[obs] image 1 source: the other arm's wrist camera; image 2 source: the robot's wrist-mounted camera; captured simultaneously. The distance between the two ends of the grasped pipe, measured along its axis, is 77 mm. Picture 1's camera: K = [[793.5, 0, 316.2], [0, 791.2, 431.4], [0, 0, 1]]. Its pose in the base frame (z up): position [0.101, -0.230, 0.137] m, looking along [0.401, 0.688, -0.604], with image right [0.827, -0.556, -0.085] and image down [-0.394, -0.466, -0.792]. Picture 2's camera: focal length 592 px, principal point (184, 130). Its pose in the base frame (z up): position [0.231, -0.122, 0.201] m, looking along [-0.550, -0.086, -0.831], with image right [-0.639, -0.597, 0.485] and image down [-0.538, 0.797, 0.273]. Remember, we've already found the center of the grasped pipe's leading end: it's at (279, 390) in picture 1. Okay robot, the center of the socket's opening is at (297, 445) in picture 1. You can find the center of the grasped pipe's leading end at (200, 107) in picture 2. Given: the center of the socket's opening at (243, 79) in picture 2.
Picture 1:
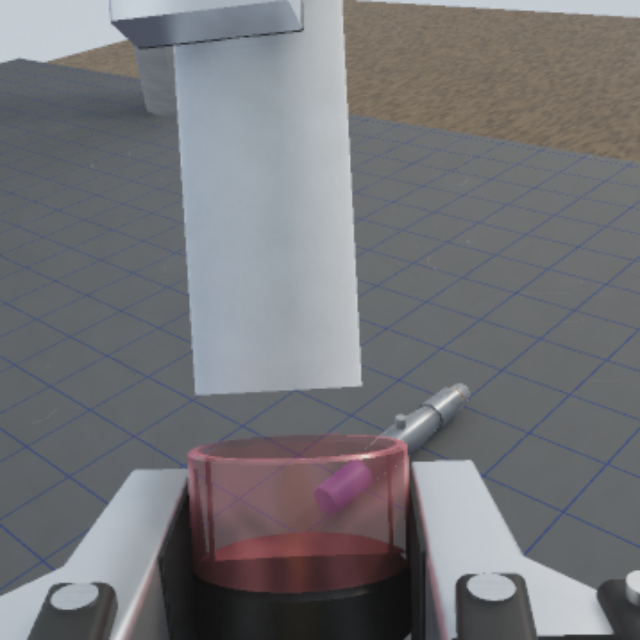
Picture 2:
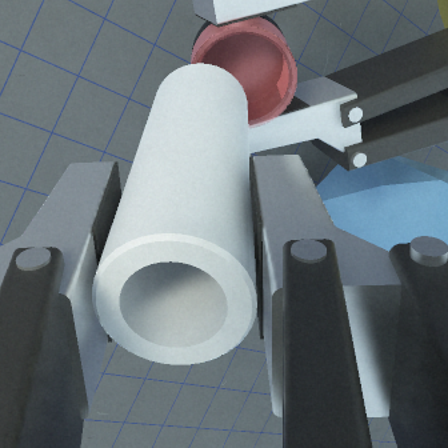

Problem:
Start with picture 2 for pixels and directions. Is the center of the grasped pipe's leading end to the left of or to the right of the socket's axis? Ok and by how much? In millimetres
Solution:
Left, 11.6 mm
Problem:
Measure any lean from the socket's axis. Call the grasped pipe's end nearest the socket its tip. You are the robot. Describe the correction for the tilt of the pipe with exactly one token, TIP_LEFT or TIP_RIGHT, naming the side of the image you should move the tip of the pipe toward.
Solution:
TIP_LEFT
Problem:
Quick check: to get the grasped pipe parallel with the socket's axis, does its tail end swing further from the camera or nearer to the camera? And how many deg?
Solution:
Nearer, 1 degree
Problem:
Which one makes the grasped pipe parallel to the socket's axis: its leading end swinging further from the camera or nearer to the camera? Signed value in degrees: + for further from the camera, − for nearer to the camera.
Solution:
1
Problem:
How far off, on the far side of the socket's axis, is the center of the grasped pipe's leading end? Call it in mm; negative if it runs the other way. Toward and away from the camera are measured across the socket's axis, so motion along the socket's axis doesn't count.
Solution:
4.8
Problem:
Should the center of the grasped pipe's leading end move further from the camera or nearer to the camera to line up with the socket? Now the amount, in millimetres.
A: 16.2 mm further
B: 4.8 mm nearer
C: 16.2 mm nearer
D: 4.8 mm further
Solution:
B
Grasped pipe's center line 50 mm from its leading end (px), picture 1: (259, 45)
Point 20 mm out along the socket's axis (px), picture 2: (247, 105)
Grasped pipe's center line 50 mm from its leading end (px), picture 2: (186, 209)
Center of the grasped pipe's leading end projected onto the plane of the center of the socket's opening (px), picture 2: (201, 98)
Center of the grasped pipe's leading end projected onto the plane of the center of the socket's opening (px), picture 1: (280, 437)
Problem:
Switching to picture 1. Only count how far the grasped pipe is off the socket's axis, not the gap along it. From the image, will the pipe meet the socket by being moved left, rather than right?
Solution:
No
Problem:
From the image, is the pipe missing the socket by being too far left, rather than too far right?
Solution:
Yes
